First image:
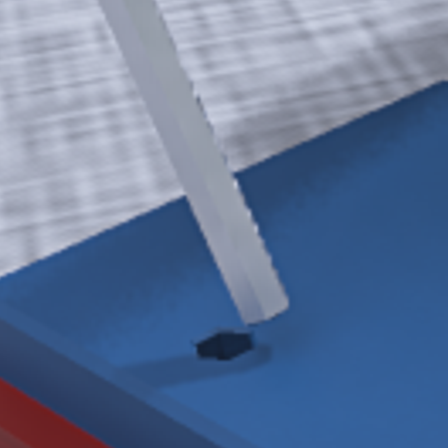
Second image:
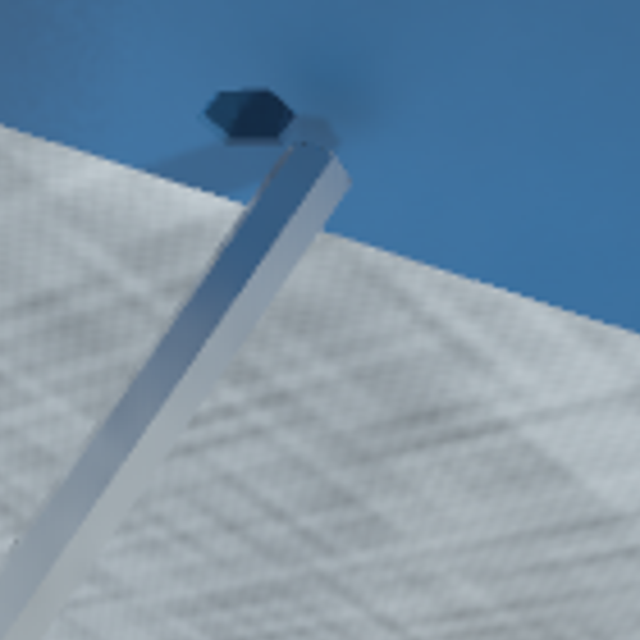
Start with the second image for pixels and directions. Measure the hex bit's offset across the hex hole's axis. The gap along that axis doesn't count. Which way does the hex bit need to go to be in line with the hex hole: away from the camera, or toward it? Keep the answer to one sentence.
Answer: It needs to go away from the camera.

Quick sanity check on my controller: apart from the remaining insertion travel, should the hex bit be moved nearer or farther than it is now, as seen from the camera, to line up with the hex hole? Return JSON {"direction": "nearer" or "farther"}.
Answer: {"direction": "farther"}

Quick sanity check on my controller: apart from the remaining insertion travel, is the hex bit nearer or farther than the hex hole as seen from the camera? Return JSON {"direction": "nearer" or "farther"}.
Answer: {"direction": "nearer"}

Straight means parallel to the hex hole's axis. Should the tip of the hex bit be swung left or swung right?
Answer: It should be swung left.

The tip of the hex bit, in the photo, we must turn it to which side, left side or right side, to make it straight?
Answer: left

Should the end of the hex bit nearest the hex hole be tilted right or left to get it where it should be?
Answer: left

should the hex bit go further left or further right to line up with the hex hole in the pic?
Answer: further left
